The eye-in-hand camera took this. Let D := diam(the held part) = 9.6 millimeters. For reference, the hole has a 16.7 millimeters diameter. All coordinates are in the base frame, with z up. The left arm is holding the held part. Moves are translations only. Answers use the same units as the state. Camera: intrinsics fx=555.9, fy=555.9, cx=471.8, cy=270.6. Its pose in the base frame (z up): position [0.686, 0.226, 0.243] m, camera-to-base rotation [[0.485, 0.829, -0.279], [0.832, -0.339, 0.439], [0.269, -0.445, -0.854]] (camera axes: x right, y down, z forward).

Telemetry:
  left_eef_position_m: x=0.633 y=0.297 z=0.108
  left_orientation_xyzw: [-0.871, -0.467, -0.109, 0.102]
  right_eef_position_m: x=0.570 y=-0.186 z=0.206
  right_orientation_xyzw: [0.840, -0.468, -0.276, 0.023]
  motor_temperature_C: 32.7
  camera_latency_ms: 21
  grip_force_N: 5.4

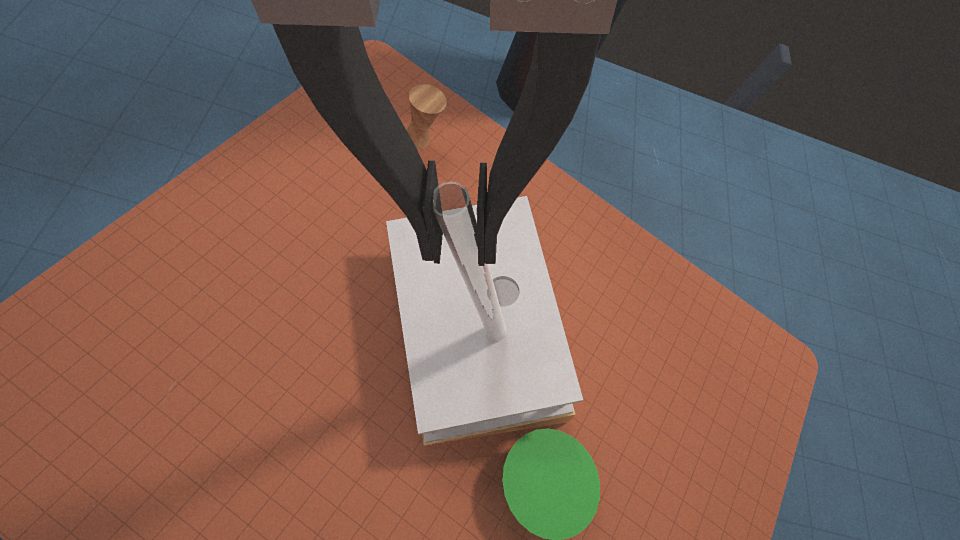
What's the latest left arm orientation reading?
[-0.871, -0.467, -0.109, 0.102]
